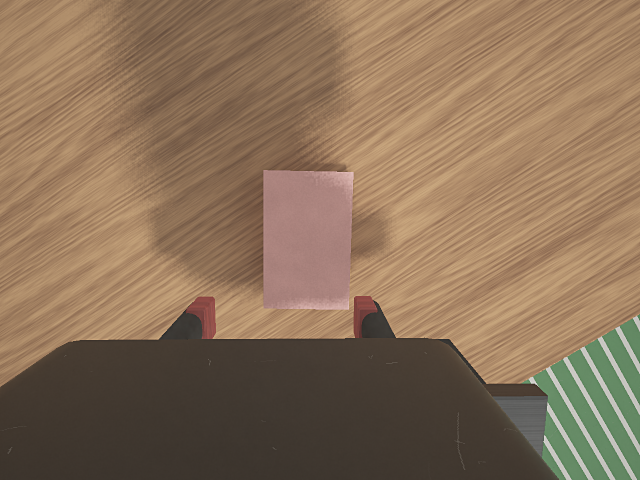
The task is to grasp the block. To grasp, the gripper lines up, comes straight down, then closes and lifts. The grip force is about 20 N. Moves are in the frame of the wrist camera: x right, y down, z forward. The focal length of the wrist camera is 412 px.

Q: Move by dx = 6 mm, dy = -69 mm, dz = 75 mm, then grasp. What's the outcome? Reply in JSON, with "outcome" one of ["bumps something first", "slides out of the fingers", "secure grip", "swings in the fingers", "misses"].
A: {"outcome": "secure grip"}

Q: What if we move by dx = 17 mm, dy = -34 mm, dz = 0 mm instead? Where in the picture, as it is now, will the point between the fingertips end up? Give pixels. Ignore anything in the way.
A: (329, 226)

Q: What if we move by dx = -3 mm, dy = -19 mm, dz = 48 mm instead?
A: (288, 259)
